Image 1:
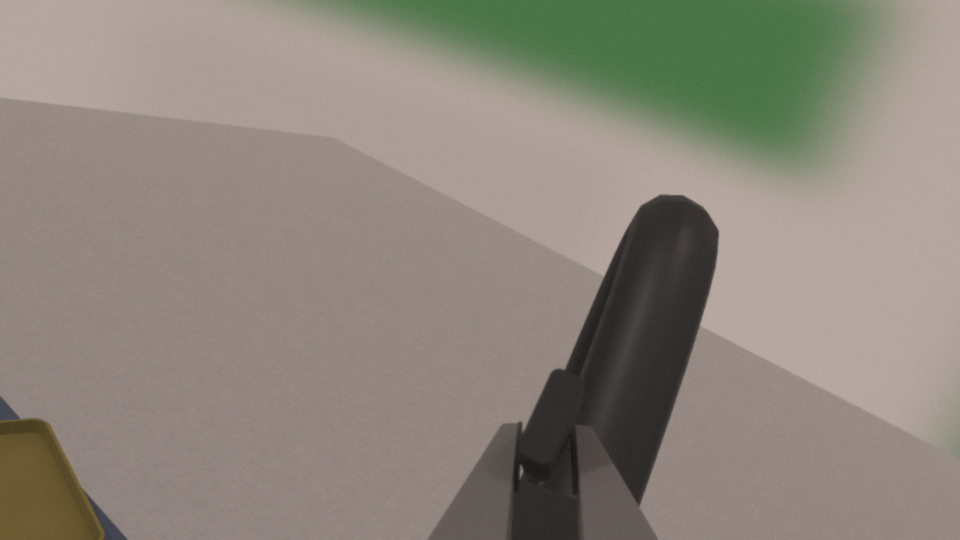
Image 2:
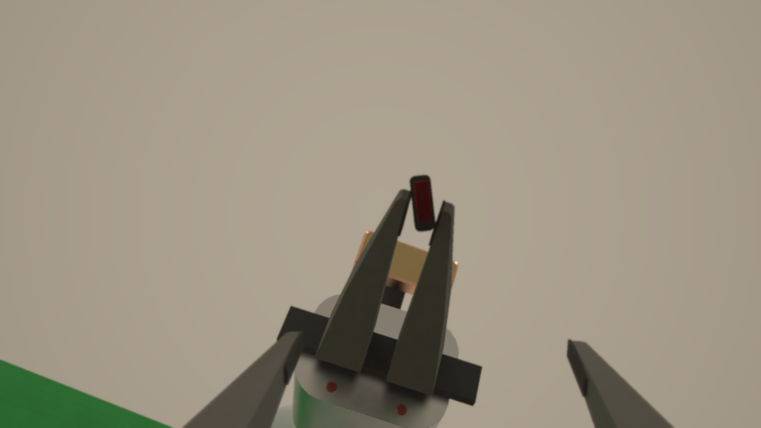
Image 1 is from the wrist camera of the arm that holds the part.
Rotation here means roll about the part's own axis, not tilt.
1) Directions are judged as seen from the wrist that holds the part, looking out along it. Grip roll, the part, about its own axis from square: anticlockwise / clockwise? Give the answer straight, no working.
Clockwise
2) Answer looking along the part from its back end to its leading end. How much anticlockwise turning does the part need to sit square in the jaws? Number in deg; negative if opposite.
23
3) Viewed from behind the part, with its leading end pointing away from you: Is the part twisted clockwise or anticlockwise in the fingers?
Clockwise
